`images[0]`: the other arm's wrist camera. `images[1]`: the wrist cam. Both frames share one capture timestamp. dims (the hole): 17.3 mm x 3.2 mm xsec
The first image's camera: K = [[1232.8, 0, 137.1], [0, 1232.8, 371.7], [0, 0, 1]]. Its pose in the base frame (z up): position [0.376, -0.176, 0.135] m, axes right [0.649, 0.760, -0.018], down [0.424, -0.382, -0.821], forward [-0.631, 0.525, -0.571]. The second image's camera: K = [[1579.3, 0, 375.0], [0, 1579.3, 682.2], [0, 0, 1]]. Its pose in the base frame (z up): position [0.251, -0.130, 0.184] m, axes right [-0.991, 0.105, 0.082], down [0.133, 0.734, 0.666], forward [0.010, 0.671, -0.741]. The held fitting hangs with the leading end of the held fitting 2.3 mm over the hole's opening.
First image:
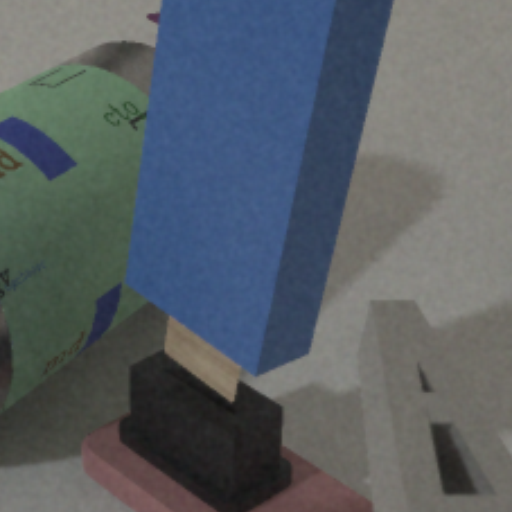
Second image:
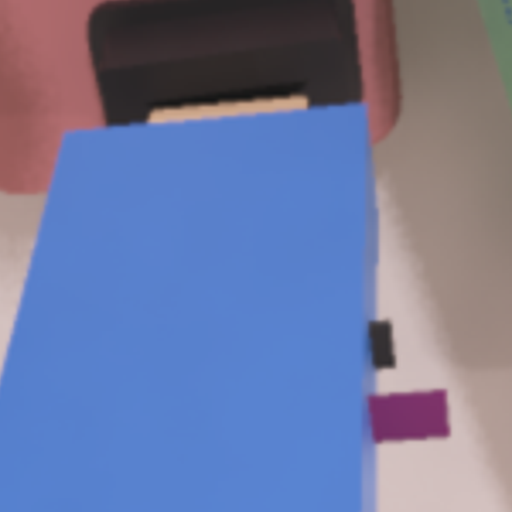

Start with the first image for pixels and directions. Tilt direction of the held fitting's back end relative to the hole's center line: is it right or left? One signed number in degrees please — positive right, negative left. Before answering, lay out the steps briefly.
Leading end at [204, 374]
50 mm back along its center line: [258, 75]
If it were straight, that would be at [208, 72]
The difference has a component of 50.1 px right
At about 7.4 px/mm, that's 50.1 / 7.4 = 6.8 mm
Its back end leans asin(6.8 / 50) = 8° that way, so its leading end points left
=> +8
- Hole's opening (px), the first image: [204, 387]
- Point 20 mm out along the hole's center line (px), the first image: [206, 278]
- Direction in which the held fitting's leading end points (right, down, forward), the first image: [-0.12, 0.81, 0.57]
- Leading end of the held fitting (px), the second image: [231, 116]
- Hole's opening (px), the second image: [229, 106]
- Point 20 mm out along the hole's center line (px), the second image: [231, 189]
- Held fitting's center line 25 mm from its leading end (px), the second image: [214, 251]
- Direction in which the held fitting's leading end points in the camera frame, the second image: [0.00, -0.74, 0.67]
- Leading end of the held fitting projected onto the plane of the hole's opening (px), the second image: [231, 107]
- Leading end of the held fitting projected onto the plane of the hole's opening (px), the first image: [203, 386]
